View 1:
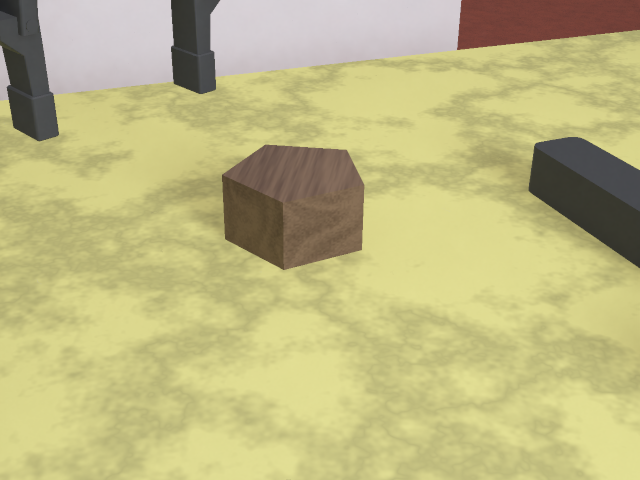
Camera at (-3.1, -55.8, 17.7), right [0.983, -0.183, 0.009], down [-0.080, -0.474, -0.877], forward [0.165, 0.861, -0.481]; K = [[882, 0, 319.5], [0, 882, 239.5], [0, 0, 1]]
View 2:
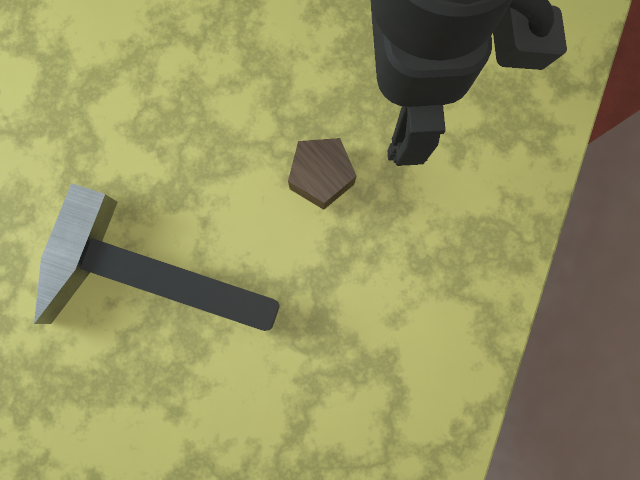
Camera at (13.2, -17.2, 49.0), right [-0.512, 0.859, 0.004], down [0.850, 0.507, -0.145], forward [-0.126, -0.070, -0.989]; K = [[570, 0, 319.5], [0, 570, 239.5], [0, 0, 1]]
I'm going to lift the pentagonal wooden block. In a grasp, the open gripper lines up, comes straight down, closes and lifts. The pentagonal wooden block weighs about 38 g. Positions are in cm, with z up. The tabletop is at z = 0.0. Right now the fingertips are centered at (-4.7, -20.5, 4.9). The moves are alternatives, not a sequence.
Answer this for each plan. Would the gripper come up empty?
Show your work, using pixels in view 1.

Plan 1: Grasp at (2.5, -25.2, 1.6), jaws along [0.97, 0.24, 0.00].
Open fingertips: (232, 233) and (387, 202)
Their height above the table: 1.6 cm
Way in: clear.
The fingers overlap it by 1.3 cm from their tips.
Width at the pads: 4.4 cm
Once gripped, the pads press on it about 20° from head-on.
Weight: about 38 g
Center of mass: (296, 202), 1.9 cm horizontally from the middle of where it's gripped
The pads can hold that.
Answer: No

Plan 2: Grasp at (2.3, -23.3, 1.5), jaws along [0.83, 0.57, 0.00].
Open fingertips: (238, 226) and (355, 176)
Their height above the table: 1.5 cm
Way in: clear.
The fingers overlap it by 1.4 cm from their tips.
Width at the pads: 5.4 cm
Once gripped, the pads press on it head-on.
Weight: about 38 g
Center of mass: (296, 202), 0.2 cm horizontally from the middle of where it's gripped
The pads can hold that.
Answer: No

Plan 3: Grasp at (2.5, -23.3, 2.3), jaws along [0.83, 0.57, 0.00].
Open fingertips: (242, 206) and (359, 158)
Their height above the table: 2.3 cm
Way in: clear.
The fingers overlap it by 0.6 cm from their tips.
Width at the pads: 5.3 cm
Once gripped, the pads press on it head-on.
Weight: about 38 g
Center of mass: (296, 202), 0.2 cm horizontally from the middle of where it's gripped
The pads can hold that.
Answer: No

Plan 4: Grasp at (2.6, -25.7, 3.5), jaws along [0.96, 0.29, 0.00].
Open fingertips: (237, 197) and (393, 164)
Their height above the table: 3.5 cm
Way in: clear.
Between the pads: nothing. They close 0.5 cm short of it.
Answer: Yes

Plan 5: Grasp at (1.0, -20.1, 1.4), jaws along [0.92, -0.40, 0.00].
Open fingertips: (188, 163) and (333, 178)
Their height above the table: 1.4 cm
Way in: a finger hits the pentagonal wooden block at (332, 156).
Answer: Yes
